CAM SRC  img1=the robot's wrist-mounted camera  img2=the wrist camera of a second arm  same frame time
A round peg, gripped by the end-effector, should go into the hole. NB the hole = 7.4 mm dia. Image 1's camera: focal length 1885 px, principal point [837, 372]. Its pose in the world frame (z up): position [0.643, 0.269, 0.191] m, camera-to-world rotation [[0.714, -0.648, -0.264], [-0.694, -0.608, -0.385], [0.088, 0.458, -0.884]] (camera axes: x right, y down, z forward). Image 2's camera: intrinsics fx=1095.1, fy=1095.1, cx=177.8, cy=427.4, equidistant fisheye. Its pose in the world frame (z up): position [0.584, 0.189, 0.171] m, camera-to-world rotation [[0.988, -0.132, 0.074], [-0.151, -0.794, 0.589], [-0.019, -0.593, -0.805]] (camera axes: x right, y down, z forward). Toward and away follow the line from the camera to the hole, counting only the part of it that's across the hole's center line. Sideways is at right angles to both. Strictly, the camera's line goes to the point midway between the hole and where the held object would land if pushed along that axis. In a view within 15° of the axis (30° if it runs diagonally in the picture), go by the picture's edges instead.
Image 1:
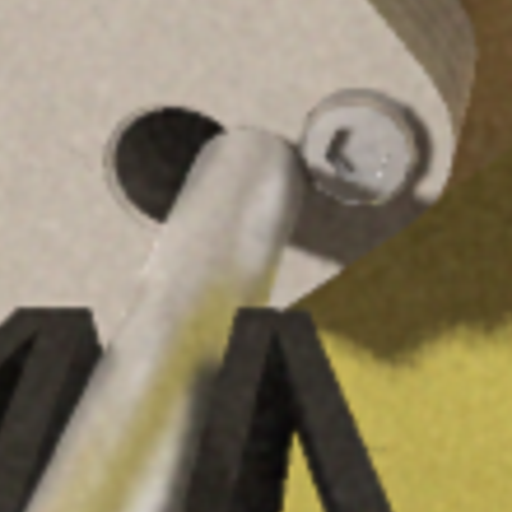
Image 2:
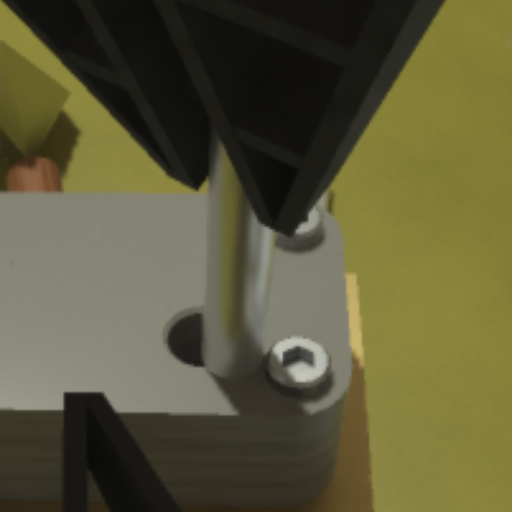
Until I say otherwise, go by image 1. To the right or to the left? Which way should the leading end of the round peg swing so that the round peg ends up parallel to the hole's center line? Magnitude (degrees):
right, 1.9 degrees
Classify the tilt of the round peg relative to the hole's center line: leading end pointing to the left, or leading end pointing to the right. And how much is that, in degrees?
left, 1.9 degrees
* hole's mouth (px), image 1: [179, 172]
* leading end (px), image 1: [249, 180]
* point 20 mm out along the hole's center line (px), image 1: [86, 326]
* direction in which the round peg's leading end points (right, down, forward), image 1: [-0.12, -0.46, 0.88]
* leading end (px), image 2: [232, 354]
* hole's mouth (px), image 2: [203, 336]
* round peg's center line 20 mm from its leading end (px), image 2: [242, 208]
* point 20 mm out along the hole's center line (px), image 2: [202, 187]
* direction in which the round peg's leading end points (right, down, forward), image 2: [-0.01, 0.57, 0.82]
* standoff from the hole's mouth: 0.3 mm
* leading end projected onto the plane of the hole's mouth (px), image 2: [232, 356]
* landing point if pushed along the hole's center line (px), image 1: [250, 178]
